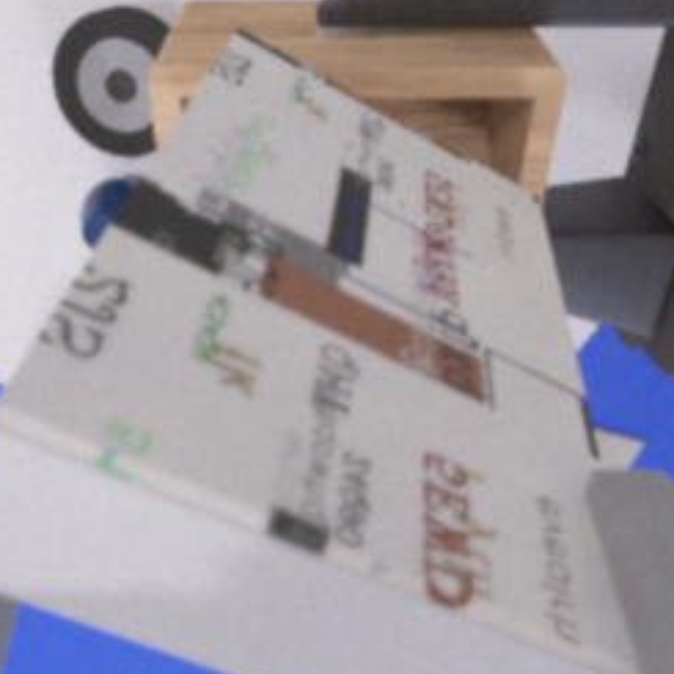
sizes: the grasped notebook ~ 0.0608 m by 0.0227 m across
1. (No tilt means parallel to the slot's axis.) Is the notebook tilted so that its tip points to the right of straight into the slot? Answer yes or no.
yes
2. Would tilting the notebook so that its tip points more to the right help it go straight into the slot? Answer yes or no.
no
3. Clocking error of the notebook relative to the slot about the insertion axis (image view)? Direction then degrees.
CW 26.4 deg
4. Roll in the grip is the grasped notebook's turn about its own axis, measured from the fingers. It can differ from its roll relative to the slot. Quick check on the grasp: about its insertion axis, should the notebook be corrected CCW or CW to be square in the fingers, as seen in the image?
CCW
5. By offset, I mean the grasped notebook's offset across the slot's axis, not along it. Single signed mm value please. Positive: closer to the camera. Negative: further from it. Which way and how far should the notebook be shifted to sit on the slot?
-2
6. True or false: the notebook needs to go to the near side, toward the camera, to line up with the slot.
False
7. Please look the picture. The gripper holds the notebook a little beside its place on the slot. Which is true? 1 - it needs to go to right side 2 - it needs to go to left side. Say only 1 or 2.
2
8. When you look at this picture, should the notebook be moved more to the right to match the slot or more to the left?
left
